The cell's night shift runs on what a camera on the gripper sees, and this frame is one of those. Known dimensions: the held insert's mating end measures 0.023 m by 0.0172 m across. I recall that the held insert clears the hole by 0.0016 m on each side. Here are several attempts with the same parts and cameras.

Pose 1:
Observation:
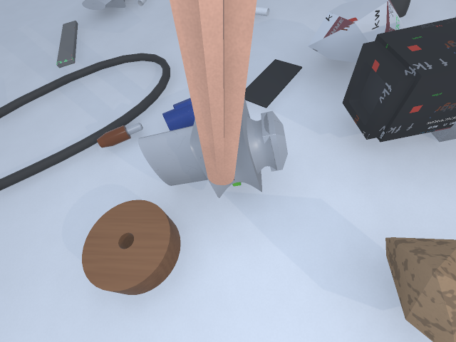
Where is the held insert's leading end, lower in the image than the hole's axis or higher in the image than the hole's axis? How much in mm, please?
14 mm lower

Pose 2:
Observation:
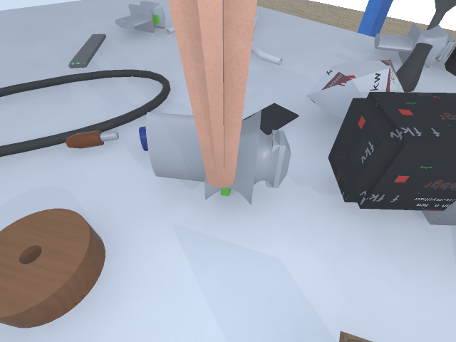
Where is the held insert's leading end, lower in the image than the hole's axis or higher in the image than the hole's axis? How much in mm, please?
5 mm lower

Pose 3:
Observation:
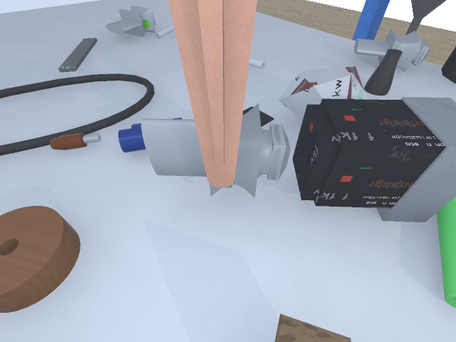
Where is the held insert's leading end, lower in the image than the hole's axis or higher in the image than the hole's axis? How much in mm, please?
0 mm

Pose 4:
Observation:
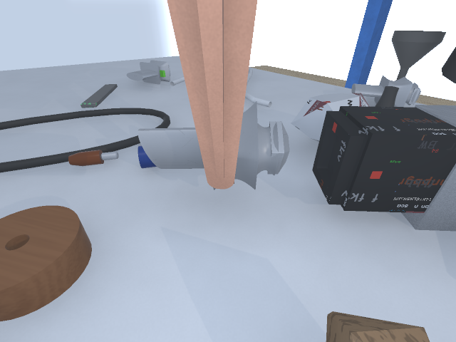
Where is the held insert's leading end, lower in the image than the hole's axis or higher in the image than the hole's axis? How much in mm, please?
3 mm higher

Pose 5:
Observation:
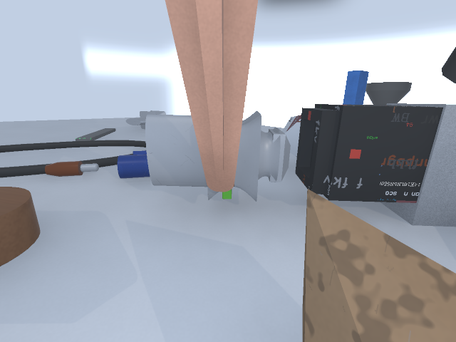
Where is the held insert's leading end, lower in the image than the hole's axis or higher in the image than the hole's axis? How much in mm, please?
4 mm lower

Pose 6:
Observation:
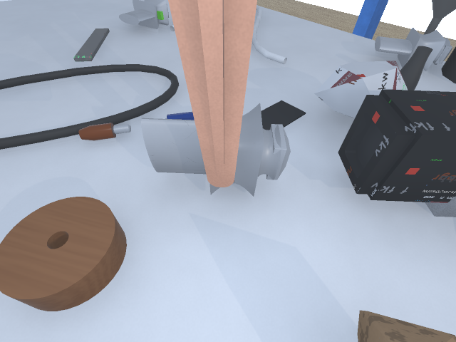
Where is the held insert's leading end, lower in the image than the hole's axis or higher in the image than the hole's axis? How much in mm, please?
5 mm lower

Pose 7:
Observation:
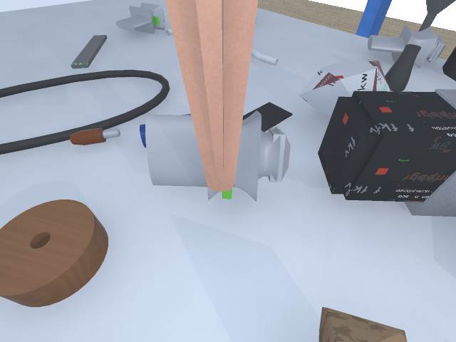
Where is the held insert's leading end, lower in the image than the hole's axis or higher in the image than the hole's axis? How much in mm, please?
5 mm lower
